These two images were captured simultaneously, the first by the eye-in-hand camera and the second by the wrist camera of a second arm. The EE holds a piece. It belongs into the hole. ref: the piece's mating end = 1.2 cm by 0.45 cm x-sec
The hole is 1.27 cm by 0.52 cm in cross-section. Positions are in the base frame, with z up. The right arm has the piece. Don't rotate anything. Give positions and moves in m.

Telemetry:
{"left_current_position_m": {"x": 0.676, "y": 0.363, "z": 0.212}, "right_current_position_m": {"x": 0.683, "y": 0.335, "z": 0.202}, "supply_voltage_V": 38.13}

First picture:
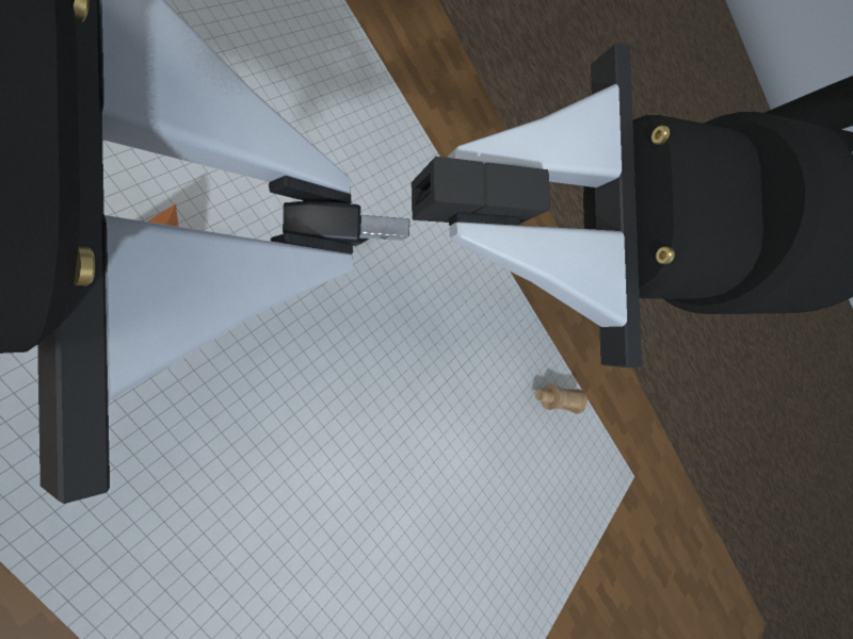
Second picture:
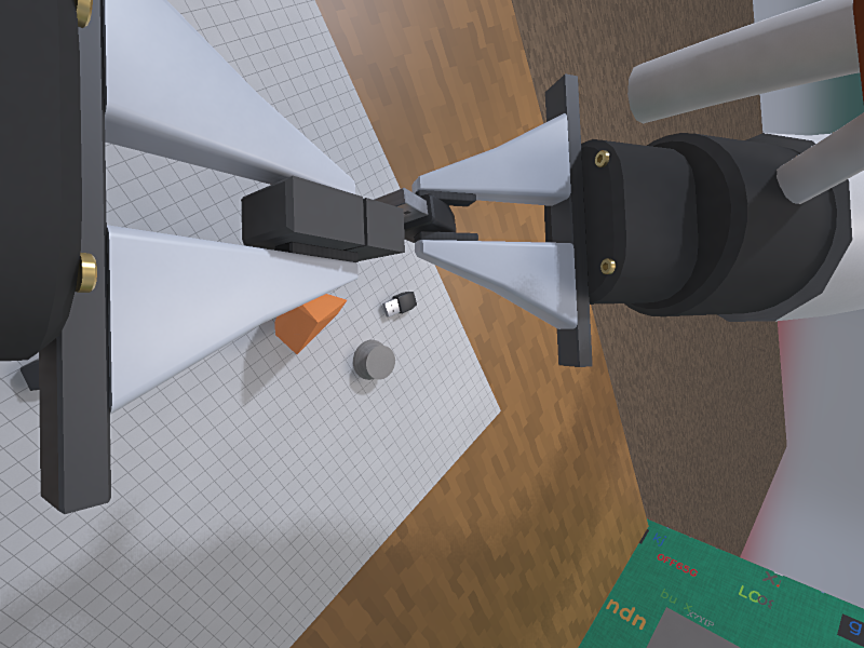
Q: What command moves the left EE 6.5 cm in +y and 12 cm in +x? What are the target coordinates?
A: {"x": 0.796, "y": 0.428, "z": 0.212}
